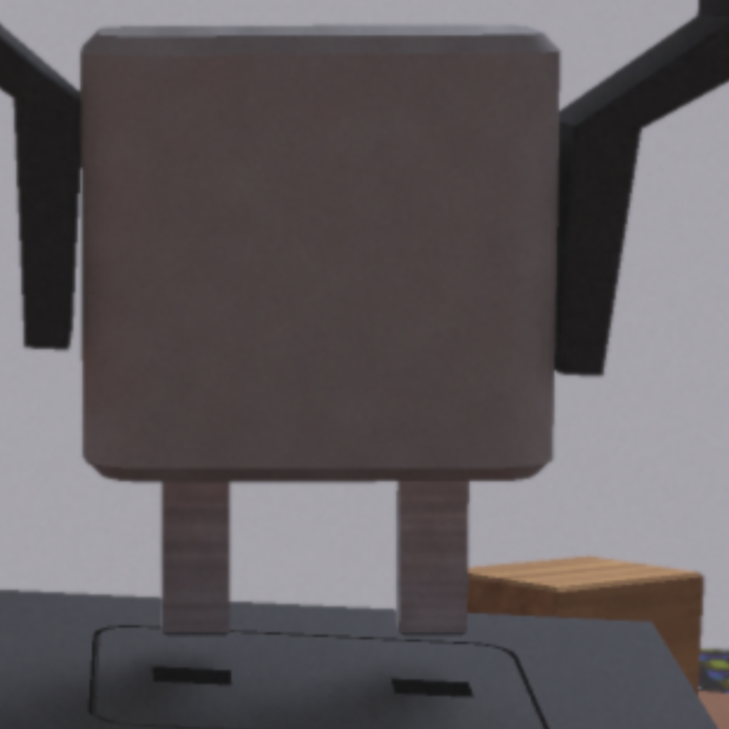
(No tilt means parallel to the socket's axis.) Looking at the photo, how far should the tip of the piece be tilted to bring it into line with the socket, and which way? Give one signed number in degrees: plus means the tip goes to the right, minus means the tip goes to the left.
-3°
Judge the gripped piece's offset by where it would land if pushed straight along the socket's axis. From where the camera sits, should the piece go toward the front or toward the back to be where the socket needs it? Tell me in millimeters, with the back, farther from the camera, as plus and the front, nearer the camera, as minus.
-6.8 mm
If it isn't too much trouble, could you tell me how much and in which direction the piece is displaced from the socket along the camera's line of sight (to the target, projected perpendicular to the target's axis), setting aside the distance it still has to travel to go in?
6.8 mm away from the camera
